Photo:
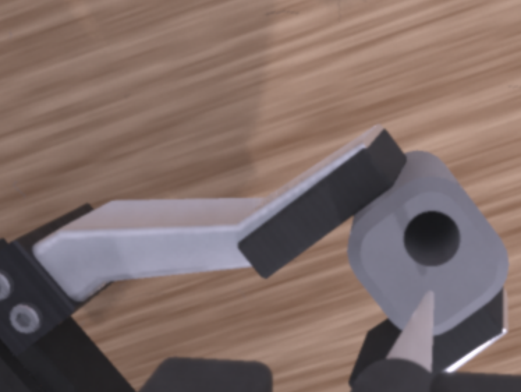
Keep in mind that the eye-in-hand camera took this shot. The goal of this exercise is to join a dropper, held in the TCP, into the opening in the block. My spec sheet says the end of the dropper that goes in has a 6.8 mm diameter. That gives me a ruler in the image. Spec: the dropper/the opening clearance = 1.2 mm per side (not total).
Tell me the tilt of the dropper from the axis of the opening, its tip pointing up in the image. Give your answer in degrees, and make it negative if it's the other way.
0
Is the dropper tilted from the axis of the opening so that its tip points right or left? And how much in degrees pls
7 degrees right
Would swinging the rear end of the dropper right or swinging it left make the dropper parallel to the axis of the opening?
Right
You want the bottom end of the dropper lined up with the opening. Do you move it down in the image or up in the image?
Up
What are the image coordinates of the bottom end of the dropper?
(429, 294)
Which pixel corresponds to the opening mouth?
(431, 238)
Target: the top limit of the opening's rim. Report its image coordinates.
(432, 210)
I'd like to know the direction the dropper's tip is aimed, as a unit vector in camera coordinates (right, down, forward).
[0.13, -0.18, 0.97]
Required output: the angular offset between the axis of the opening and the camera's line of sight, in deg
11
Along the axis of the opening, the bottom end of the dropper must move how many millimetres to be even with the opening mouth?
Hard to tell when looking along the axis: roughly 0 to 6 mm. A look from the side would settle it.
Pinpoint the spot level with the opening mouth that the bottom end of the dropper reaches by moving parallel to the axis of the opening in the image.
(429, 291)
